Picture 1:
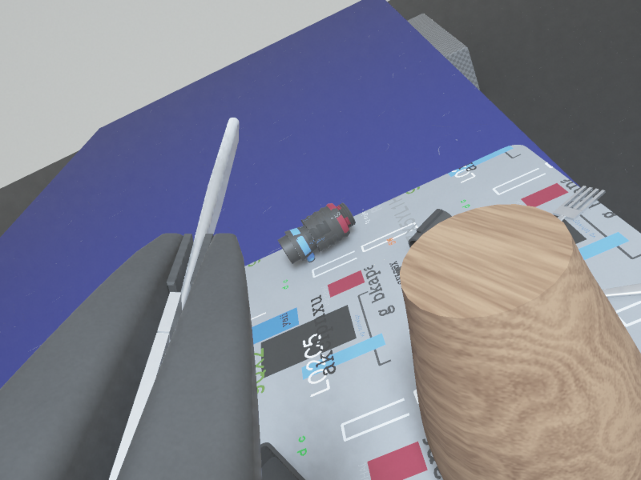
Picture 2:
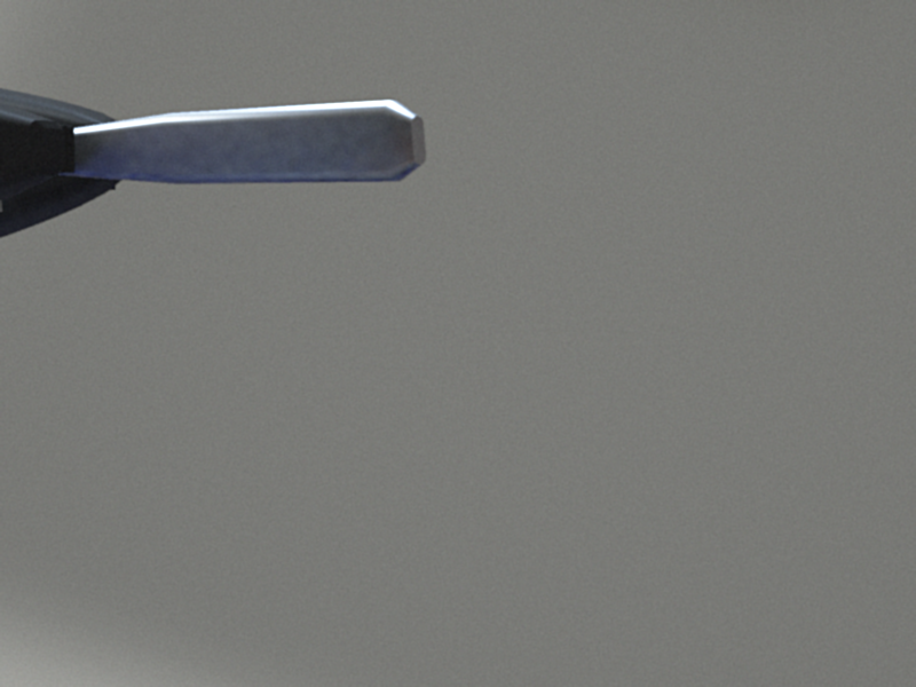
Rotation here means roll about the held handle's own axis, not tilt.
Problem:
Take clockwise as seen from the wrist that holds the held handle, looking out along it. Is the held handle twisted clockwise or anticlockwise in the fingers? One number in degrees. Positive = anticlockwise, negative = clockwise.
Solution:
-6.9
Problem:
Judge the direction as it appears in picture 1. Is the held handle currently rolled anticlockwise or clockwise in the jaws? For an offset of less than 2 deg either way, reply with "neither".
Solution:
Clockwise
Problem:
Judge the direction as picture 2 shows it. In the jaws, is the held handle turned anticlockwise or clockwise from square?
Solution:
Anticlockwise
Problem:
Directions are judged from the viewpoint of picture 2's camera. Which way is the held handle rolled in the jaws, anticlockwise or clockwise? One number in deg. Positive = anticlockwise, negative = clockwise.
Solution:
6.9
